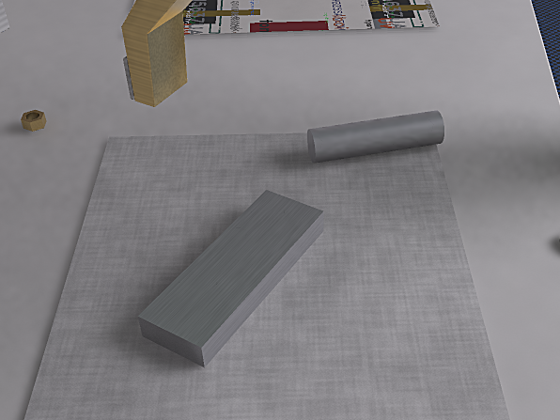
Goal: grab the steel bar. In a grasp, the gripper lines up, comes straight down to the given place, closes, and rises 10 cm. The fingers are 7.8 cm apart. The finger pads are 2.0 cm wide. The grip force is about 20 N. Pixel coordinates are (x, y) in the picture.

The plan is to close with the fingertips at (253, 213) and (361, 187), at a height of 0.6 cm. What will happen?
A finger hits the steel bar on the way in.
